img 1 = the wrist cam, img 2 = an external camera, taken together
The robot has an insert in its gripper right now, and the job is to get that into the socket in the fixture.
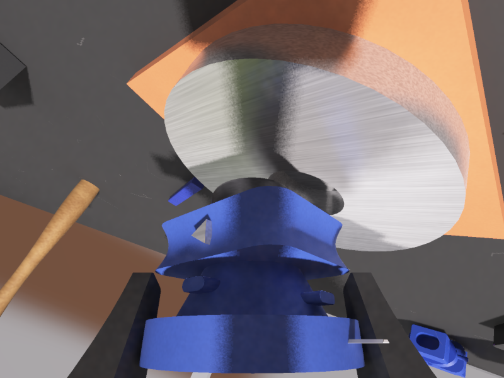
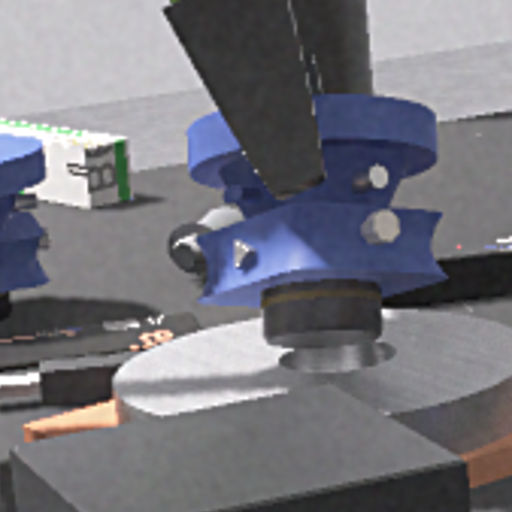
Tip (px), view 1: (252, 196)
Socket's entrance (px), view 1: (304, 194)
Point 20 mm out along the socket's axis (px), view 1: (284, 244)
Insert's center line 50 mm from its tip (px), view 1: (252, 361)
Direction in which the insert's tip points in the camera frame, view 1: [0.00, -0.89, 0.46]
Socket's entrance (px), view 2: (337, 355)
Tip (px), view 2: (323, 339)
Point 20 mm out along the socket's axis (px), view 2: (330, 274)
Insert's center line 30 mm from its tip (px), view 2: (315, 211)
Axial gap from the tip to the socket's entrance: 0.0086 m
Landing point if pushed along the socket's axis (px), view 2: (326, 375)
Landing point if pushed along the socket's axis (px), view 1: (261, 176)
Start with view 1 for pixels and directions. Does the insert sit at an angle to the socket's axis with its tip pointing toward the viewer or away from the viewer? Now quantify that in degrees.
Away, 3 degrees
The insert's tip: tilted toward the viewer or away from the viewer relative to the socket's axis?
Away
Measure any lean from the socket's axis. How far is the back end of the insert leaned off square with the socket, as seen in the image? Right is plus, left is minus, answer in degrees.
23°
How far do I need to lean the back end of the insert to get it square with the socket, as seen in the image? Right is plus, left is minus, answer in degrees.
-23°
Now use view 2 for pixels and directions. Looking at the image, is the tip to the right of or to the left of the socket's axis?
Left
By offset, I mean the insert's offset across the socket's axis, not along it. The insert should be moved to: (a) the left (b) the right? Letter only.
b
